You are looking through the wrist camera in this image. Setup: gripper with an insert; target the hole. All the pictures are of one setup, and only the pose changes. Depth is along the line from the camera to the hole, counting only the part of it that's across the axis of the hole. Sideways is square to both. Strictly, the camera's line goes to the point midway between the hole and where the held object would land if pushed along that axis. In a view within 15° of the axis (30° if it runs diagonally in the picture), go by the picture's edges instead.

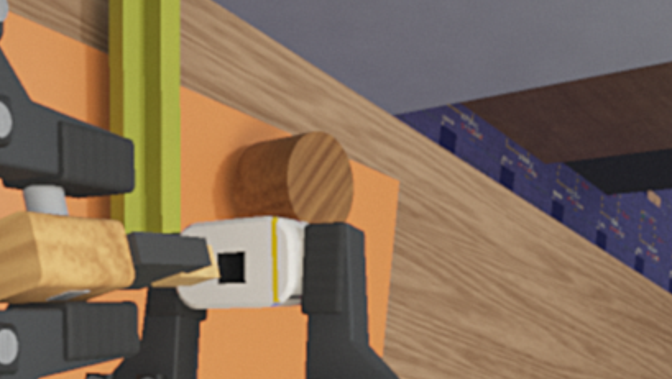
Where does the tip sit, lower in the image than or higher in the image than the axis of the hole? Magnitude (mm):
higher, 0.1 mm
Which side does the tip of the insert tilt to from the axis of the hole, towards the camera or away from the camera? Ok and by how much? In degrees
0°
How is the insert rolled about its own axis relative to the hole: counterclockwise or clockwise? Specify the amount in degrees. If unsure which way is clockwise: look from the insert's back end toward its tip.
counterclockwise, 14°

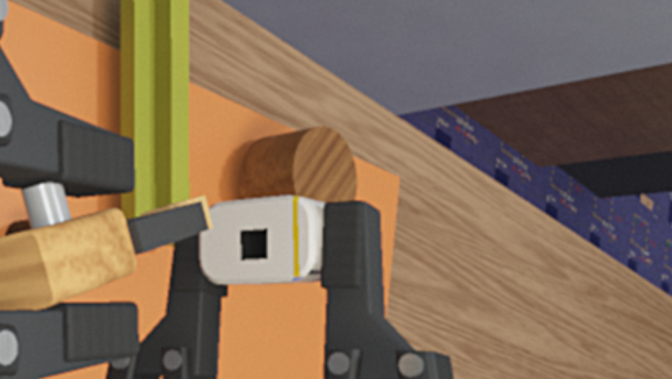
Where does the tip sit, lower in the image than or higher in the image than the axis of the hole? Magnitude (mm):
higher, 4.7 mm
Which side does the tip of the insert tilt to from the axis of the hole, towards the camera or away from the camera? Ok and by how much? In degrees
away, 3°
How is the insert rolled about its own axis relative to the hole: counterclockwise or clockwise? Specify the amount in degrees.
counterclockwise, 7°

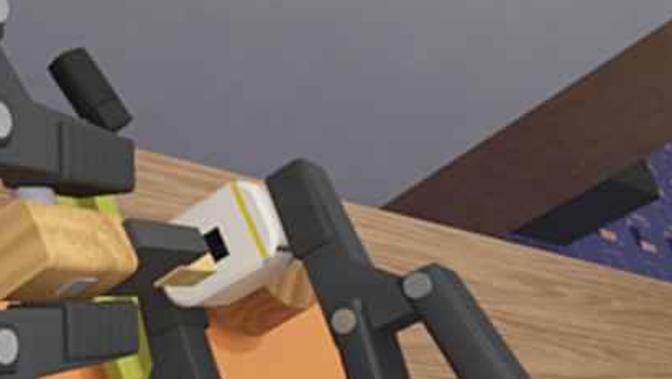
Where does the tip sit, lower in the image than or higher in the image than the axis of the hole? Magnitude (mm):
lower, 3.5 mm
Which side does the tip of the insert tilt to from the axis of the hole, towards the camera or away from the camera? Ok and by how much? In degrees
0°
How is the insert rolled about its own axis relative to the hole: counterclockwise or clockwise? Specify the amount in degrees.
counterclockwise, 3°

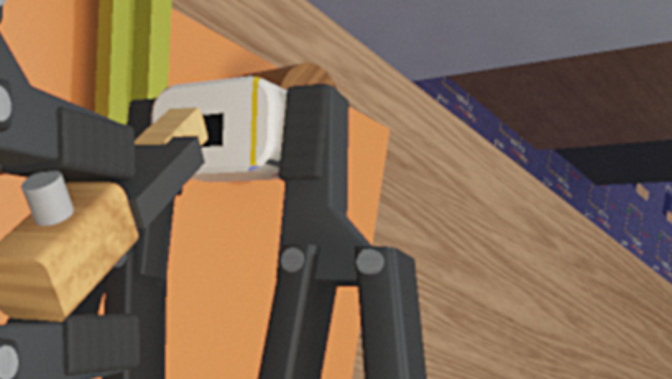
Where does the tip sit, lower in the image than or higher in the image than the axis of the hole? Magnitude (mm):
higher, 0.7 mm
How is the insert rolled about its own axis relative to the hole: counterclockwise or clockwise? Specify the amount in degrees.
clockwise, 2°

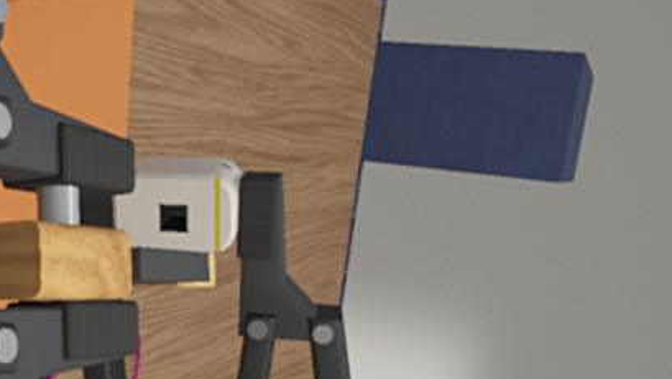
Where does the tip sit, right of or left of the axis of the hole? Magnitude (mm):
right, 10.4 mm
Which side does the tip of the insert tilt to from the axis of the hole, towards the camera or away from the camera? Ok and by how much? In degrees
away, 10°
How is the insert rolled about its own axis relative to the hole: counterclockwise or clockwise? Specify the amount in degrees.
counterclockwise, 9°

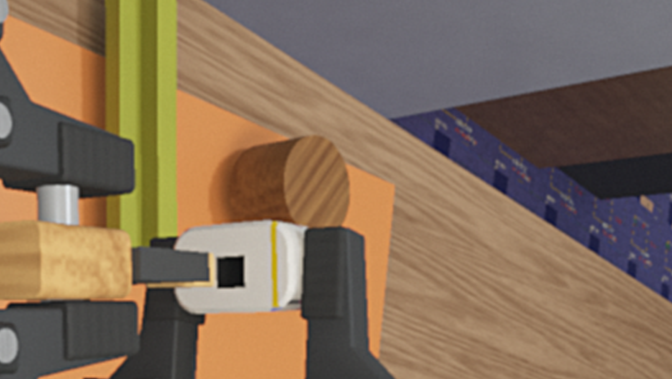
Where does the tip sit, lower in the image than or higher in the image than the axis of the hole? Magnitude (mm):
0.0 mm
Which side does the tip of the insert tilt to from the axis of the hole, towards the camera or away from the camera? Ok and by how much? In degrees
0°
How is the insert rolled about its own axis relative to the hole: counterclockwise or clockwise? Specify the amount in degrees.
0°

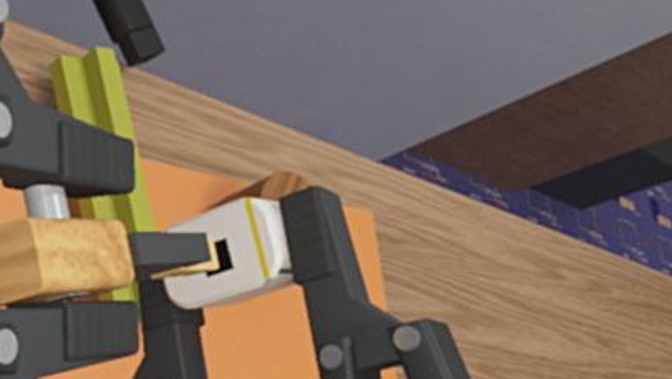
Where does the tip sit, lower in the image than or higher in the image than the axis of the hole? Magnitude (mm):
higher, 0.3 mm
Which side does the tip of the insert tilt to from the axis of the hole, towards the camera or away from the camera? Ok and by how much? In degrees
0°
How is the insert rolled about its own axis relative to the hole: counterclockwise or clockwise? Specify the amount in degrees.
clockwise, 4°
